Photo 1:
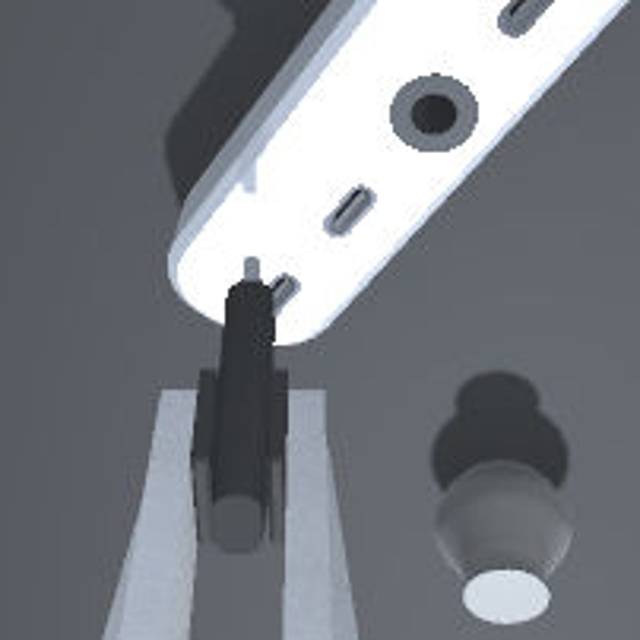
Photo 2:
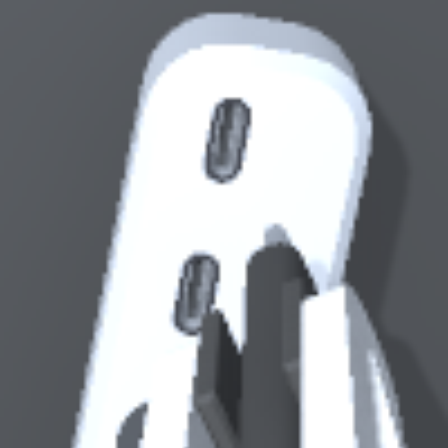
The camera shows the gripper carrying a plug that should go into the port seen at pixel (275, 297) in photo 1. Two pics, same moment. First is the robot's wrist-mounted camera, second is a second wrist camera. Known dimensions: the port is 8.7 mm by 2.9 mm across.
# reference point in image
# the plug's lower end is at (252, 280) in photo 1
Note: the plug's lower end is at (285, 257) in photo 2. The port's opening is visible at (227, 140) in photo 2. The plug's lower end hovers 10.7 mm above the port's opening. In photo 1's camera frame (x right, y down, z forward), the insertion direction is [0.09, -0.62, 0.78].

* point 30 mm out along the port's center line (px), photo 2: (240, 248)
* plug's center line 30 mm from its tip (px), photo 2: (287, 410)
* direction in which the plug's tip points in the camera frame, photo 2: [0.00, -0.22, 0.97]
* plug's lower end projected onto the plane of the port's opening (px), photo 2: (278, 218)
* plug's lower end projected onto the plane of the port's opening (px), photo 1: (262, 234)
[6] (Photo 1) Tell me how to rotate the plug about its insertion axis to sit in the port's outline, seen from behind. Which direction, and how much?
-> Clockwise, 34 degrees
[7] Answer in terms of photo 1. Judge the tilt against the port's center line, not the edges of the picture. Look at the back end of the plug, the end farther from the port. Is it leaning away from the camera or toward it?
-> Toward it
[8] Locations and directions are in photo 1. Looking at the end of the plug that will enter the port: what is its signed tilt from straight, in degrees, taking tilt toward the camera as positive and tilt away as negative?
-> -2°
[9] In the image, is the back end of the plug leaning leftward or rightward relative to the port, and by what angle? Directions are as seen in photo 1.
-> Rightward, 5°
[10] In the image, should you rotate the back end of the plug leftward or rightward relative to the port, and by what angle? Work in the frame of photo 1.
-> Leftward, 5°
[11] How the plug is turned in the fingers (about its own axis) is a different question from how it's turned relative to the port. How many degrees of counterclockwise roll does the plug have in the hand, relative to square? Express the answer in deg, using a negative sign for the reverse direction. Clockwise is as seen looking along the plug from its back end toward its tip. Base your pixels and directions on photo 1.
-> 0
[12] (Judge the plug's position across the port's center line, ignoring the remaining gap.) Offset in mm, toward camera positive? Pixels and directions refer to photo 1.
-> 10.6 mm
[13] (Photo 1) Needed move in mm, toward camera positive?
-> -10.6 mm
